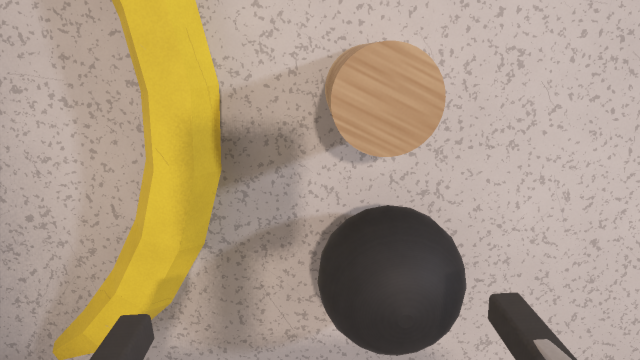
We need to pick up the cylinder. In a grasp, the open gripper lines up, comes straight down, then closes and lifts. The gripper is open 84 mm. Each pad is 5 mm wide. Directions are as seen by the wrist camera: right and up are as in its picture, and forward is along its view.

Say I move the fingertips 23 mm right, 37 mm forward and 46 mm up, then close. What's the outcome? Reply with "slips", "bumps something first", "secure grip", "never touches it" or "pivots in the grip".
slips

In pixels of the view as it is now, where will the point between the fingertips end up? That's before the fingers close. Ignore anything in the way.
(389, 143)

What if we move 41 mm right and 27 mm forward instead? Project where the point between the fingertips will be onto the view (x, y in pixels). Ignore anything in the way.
(449, 288)

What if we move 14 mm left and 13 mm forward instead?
(272, 301)
